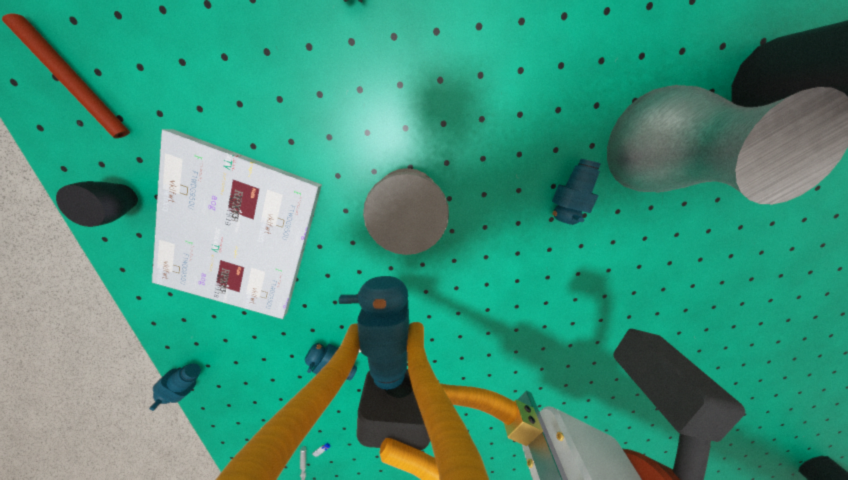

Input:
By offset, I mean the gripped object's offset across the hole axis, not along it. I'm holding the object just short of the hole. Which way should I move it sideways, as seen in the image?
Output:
Right.
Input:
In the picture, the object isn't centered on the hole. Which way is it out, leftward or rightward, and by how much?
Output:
Leftward, 5 mm
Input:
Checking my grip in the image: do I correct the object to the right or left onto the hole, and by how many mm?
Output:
Right, 5 mm
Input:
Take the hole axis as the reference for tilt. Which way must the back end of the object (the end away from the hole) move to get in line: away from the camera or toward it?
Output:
Toward it
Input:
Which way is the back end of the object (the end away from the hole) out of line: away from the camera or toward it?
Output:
Away from the camera
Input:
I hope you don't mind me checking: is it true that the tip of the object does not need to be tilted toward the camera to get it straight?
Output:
Yes
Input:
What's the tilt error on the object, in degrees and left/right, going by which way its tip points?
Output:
8° right
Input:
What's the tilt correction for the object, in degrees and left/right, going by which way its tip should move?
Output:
8° left
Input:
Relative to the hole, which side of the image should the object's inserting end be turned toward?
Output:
Left
